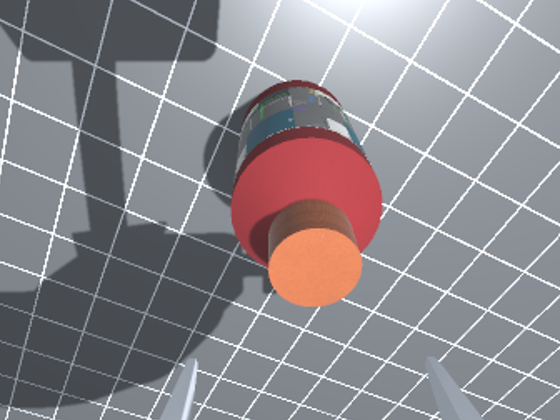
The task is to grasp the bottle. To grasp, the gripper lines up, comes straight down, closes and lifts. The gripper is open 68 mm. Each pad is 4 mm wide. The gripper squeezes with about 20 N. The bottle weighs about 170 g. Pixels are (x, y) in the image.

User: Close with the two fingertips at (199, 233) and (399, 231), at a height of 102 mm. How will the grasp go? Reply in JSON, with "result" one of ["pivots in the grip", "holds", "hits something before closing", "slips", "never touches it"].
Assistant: {"result": "holds"}
